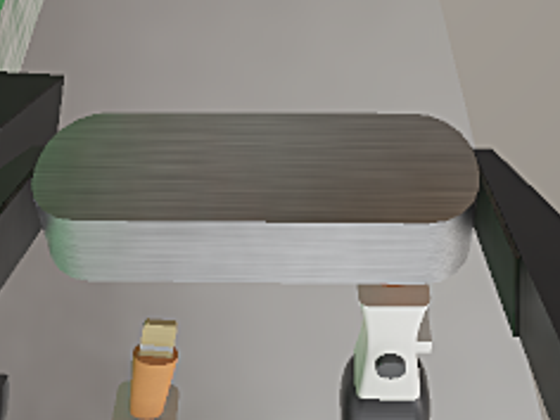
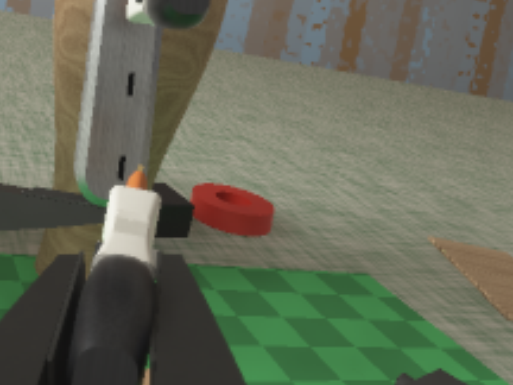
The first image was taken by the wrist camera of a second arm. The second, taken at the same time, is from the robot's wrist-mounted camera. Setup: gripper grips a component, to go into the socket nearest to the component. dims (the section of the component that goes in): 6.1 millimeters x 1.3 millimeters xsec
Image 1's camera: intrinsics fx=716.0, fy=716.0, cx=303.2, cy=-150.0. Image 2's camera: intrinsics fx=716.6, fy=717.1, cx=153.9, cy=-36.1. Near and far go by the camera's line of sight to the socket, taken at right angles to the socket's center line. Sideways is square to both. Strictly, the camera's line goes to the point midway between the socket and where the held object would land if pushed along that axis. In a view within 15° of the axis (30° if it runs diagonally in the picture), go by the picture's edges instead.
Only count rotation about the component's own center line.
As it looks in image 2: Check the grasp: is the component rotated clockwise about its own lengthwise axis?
Yes
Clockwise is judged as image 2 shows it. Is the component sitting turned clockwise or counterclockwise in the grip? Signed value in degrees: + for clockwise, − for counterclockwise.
11
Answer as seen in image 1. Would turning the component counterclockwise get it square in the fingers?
No
